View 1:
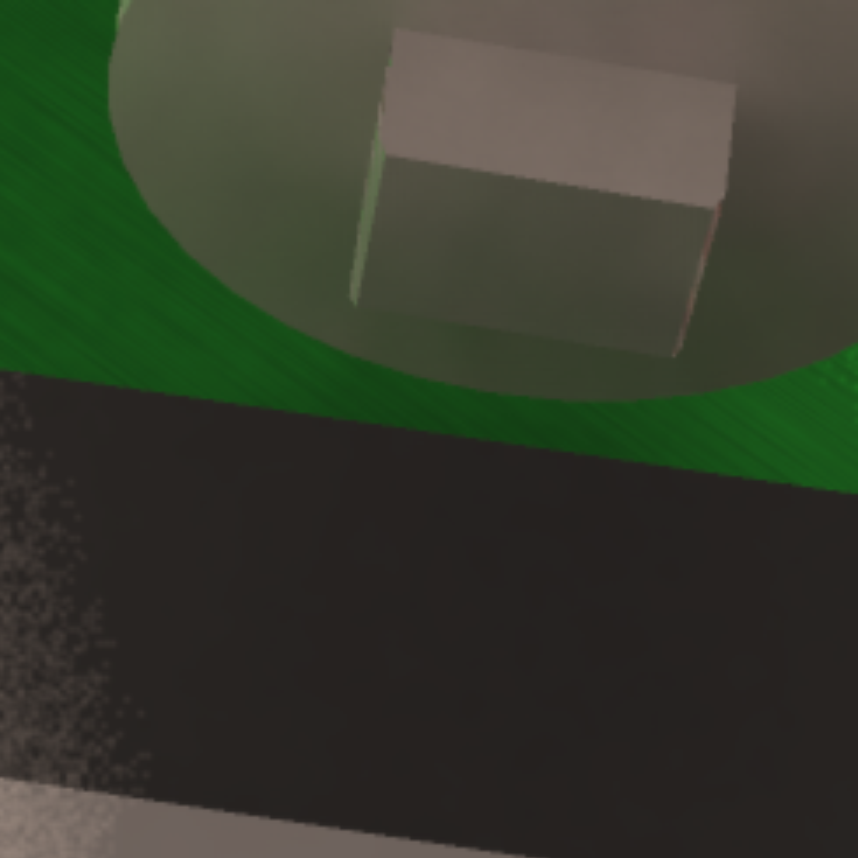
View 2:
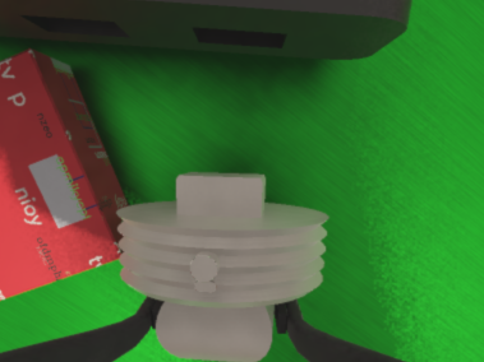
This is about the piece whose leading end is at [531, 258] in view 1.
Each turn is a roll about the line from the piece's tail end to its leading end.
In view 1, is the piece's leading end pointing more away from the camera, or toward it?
toward
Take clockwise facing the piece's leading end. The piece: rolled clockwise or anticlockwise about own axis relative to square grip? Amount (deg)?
clockwise, 5.1 degrees
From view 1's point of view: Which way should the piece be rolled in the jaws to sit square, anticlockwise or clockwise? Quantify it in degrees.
anticlockwise, 5.1 degrees
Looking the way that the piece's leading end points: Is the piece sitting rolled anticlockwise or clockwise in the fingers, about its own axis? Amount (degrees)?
anticlockwise, 5.1 degrees
